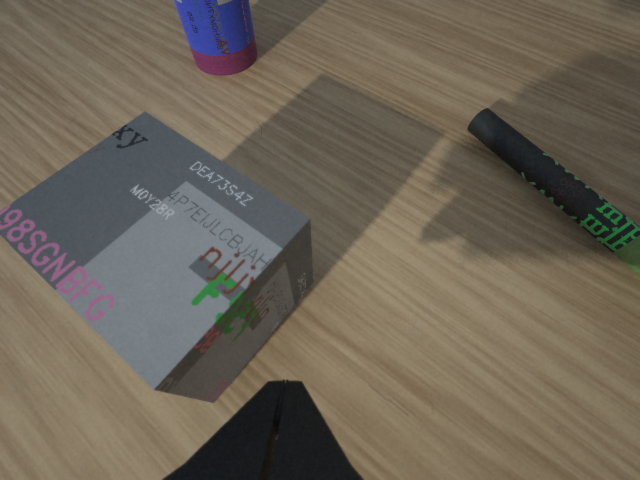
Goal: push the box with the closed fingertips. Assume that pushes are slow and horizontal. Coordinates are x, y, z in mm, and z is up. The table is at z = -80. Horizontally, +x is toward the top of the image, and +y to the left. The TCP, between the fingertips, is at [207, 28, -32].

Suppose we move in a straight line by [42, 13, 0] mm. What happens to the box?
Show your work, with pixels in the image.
The push goes from [285, 386] to [253, 256].
In the image, it goes mostly up.
The center of mass is at [179, 256]. Projected to the push's height, it's at [160, 233].
The push's line passes right of the center of mass.
Pushing up, right of the center of mass, turns it counterclockwise.
Answer: It slides, and turns counterclockwise by about 10° (seen from above).

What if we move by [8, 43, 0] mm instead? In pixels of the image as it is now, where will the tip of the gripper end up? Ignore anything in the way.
[142, 356]
